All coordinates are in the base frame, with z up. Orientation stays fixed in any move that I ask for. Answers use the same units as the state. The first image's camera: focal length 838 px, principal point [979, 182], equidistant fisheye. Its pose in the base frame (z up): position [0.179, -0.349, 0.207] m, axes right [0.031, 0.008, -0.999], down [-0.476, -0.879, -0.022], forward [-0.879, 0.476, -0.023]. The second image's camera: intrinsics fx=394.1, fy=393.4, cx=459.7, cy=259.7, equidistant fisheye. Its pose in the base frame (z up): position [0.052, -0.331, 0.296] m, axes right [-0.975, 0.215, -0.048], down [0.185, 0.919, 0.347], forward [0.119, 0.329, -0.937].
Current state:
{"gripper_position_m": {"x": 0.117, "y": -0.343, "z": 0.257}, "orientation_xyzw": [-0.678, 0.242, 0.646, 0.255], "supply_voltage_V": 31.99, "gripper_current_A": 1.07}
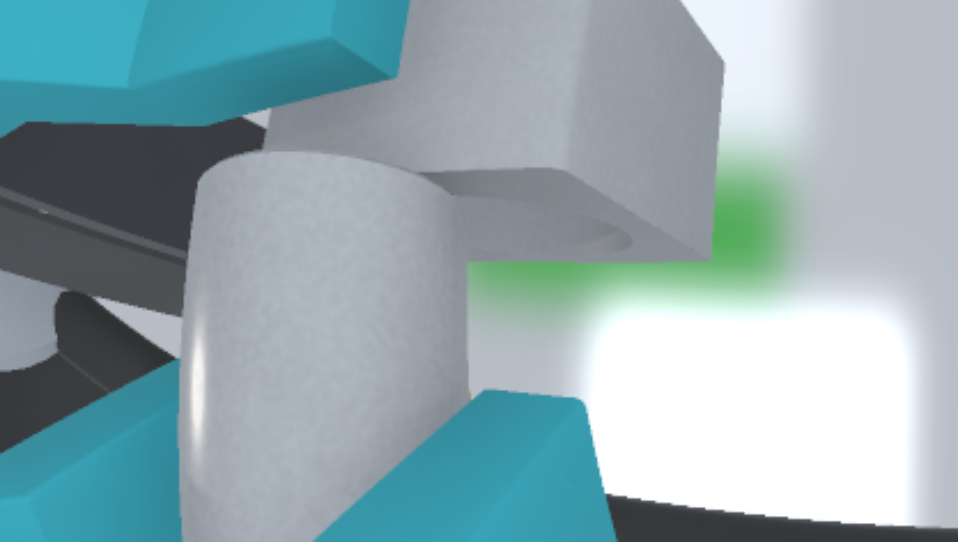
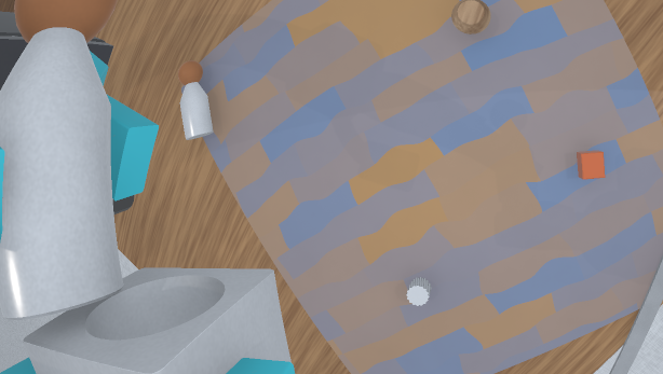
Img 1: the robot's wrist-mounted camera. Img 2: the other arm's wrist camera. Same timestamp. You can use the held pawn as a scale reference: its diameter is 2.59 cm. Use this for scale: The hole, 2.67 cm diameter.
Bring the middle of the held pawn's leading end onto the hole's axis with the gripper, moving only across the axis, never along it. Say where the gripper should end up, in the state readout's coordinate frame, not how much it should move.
{"x": 0.099, "y": -0.339, "z": 0.249}
